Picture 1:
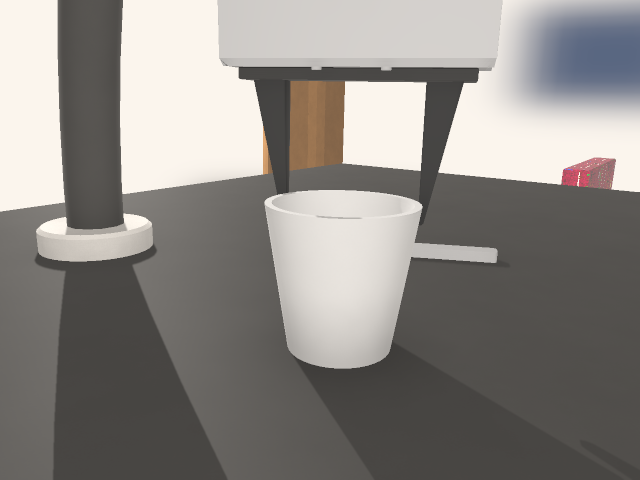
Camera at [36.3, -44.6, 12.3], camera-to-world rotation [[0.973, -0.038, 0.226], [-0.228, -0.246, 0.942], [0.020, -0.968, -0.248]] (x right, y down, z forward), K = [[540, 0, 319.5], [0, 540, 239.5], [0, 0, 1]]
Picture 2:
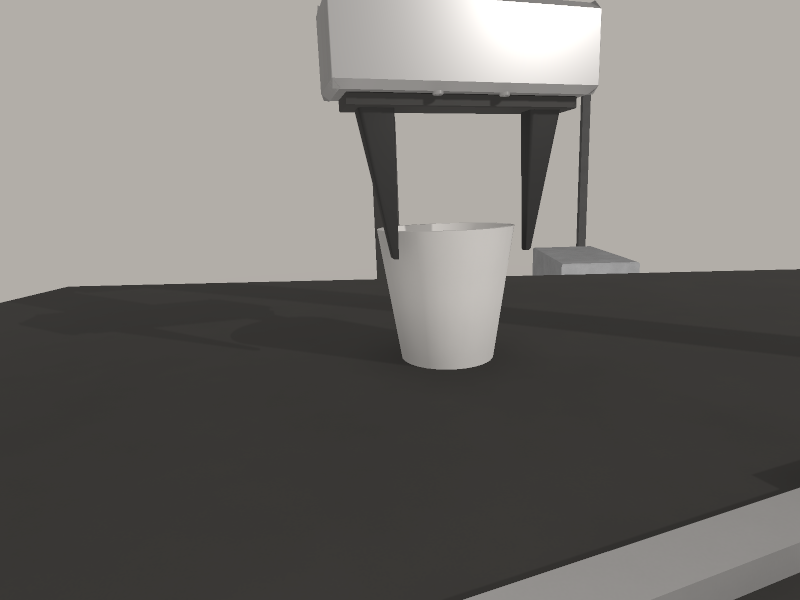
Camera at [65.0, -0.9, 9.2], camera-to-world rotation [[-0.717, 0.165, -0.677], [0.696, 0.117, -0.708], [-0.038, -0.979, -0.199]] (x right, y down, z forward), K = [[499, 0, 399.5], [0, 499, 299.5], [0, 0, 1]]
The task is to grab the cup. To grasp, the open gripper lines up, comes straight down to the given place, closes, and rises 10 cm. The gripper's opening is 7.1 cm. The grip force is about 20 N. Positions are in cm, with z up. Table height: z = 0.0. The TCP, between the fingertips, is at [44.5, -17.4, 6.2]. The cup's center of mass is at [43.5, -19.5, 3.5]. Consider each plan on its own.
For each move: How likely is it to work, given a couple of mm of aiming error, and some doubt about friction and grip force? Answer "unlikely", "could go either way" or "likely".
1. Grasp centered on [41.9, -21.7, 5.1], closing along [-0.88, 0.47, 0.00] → unlikely
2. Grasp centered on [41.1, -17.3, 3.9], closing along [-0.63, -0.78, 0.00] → unlikely
